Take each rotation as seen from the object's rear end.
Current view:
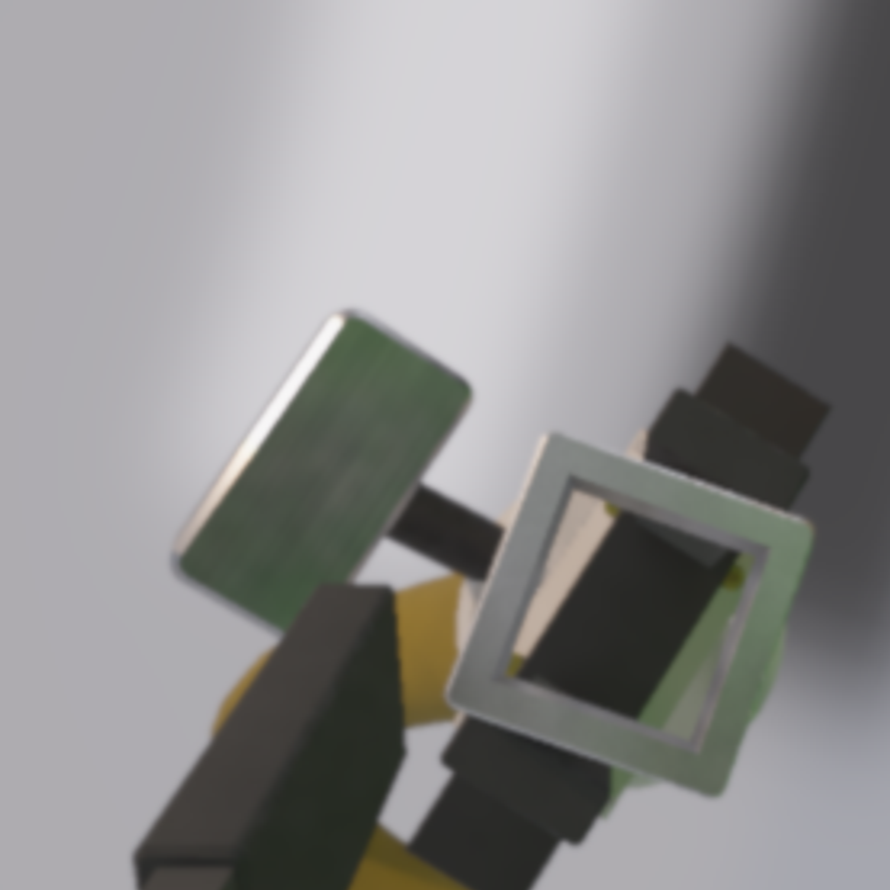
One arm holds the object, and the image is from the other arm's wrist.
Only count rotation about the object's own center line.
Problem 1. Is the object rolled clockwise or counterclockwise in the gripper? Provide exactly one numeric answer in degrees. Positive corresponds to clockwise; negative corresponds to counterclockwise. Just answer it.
12
